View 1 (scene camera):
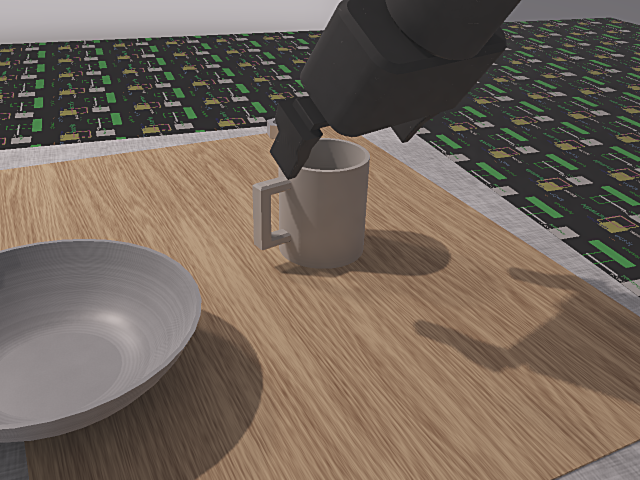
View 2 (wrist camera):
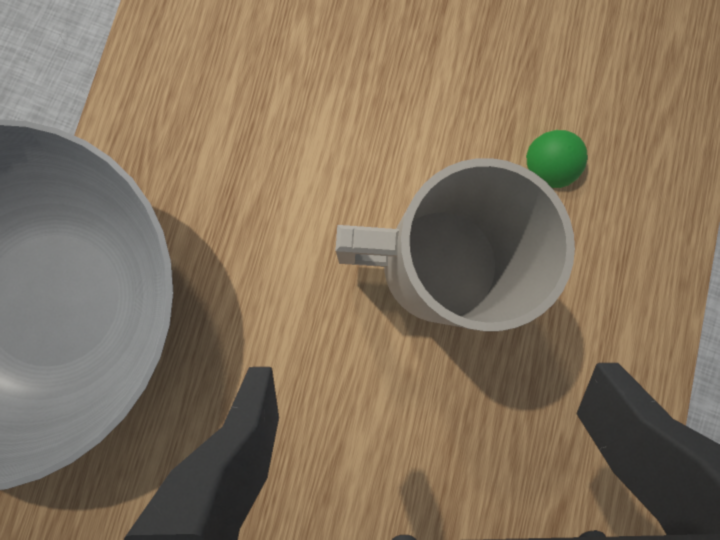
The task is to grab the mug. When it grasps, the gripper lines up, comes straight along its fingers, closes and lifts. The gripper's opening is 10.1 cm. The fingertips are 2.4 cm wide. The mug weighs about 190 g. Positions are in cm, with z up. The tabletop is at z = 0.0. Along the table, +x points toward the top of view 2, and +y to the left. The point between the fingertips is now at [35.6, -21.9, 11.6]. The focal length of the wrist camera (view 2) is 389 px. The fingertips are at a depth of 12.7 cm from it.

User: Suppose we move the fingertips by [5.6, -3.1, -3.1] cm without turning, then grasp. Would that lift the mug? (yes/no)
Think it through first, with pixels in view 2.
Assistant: Open fingertips: [366, 239] and [606, 238]
Their height above the table: 8.5 cm
Way in: clear.
The fingers overlap it by 0.8 cm from their tips.
Width at the pads: 7.2 cm
Once gripped, the pads press on it about 5° from head-on.
Weight: about 190 g
Center of mass: [445, 256]
The pads can hold that.
Answer: yes

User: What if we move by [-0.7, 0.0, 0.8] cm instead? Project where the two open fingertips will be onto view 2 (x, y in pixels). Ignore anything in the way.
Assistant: [270, 424] and [602, 419]

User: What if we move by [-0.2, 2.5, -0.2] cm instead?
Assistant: [200, 399] and [506, 394]

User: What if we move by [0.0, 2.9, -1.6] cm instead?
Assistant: [202, 384] and [480, 380]

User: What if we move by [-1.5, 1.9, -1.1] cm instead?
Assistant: [226, 432] and [516, 427]

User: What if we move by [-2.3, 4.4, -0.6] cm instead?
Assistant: [144, 462] and [448, 457]

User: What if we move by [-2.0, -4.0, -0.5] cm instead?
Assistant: [398, 451] and [695, 446]

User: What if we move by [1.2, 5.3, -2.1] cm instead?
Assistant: [144, 349] and [413, 346]
